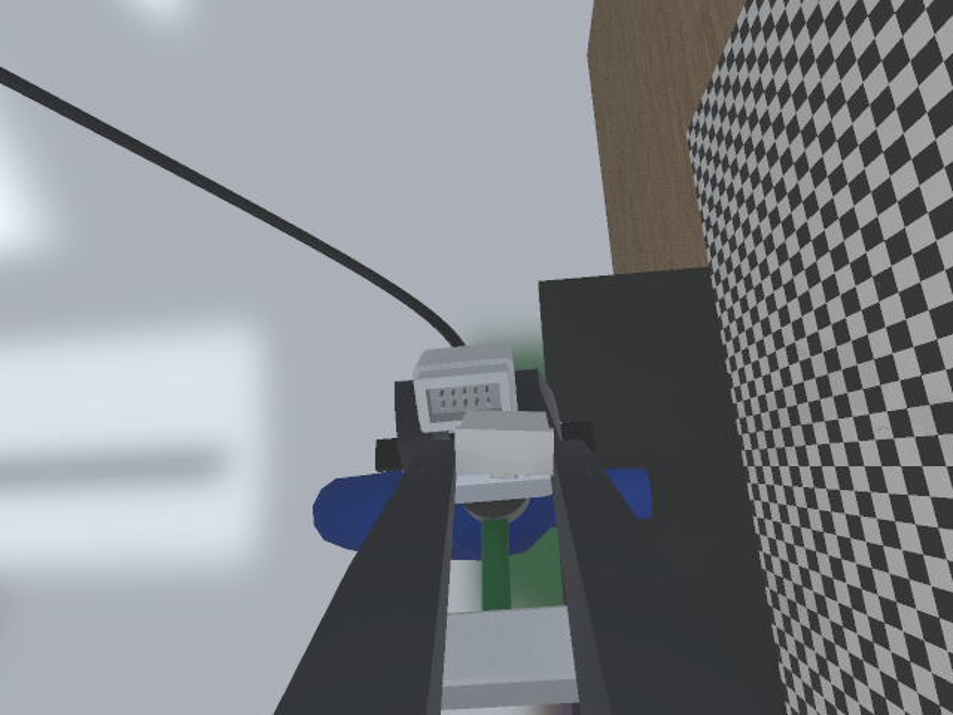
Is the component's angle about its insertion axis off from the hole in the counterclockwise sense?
No.
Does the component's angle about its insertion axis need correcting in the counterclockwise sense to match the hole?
Yes.
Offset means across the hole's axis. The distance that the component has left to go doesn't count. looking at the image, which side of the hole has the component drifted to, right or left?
right
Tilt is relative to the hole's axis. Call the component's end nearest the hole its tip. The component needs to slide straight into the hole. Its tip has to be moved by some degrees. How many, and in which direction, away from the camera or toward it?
7 degrees, toward the camera.
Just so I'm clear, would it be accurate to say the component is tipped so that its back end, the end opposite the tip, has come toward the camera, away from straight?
Yes
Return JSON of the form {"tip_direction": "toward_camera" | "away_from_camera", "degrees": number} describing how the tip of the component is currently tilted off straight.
{"tip_direction": "away_from_camera", "degrees": 7}
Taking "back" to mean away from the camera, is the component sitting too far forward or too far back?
too far back
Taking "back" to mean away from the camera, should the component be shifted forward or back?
forward
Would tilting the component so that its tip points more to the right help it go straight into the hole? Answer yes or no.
no
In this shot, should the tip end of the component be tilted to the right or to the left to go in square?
It should be tilted to the left.
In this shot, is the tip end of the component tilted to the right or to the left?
It's tilted to the right.
